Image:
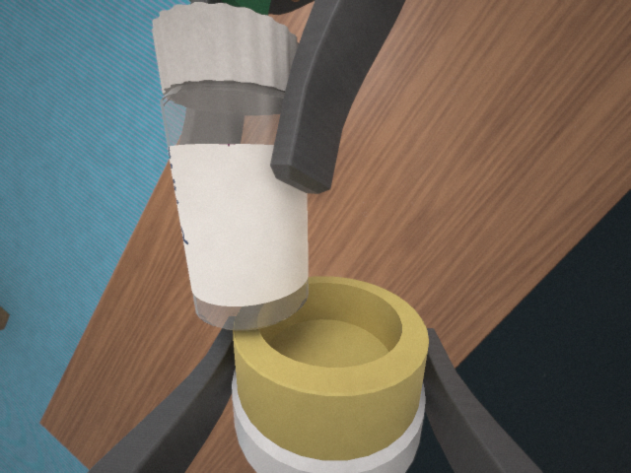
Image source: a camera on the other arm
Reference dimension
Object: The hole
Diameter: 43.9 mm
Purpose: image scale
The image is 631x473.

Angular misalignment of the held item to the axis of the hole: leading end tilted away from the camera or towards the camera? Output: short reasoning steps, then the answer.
If it were straight, the held item would be seen about 61° from end-on
It's seen about 60° from end-on
Its rear end leans 61 - 60 = 1° towards the camera, so its leading end points away from the camera
Final answer: away

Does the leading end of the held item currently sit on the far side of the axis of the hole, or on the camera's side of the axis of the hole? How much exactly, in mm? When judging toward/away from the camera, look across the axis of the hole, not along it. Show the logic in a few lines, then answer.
Leading end at [255, 299], hole at [328, 313]
Gap along the axis ≈ 2.5 mm
Pushed straight in, it lands at [255, 306]
Its miss has a component of 9.9 px away from the camera
Scale that way ≈ 1.69 px/mm
Offset = 9.9 / 1.69 = 5.9 mm
Final answer: 5.9 mm to the far side

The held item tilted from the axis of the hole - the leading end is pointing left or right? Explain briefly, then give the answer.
Leading end at [255, 299]
50 mm back along its center line: [240, 134]
If it were straight, that would be at [247, 135]
The difference has a component of 5.1 px left
At about 3.79 px/mm, that's 5.1 / 3.79 = 1.3 mm
Its rear end leans asin(1.3 / 50) = 1° that way, so its leading end points right
Final answer: right

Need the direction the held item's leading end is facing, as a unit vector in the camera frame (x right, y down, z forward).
[0.01, 0.96, 0.28]

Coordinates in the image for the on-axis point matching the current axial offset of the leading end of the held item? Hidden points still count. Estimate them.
[329, 306]
